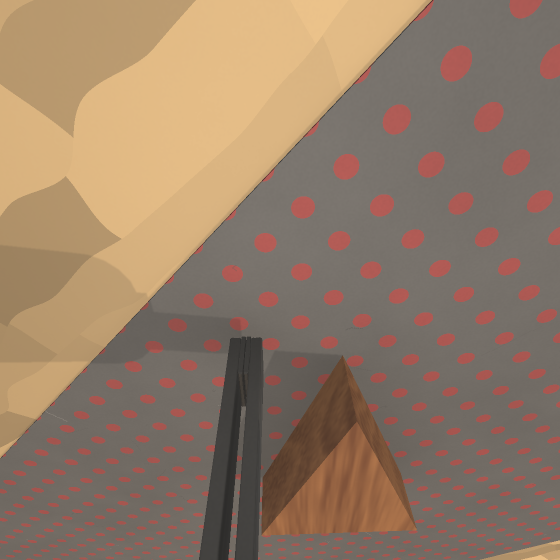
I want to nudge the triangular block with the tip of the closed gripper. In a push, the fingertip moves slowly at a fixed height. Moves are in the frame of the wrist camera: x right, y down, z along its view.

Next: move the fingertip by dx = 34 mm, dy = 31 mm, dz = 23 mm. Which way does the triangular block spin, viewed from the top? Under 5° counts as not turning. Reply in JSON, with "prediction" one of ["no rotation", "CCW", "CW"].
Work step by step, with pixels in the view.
The push goes from (247, 353) to (336, 415).
In the view, it goes mostly right.
The center of mass is at (338, 473). Projected to the push's height, it's at (336, 459).
The push's line passes above the center of mass.
Pushing right, above the center of mass, turns it clockwise.
Answer: {"prediction": "CW"}

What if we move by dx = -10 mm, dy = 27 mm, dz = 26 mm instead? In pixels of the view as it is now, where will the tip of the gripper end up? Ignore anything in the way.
(229, 405)

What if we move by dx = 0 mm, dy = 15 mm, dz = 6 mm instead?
(249, 390)

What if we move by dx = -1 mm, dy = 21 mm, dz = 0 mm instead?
(245, 415)
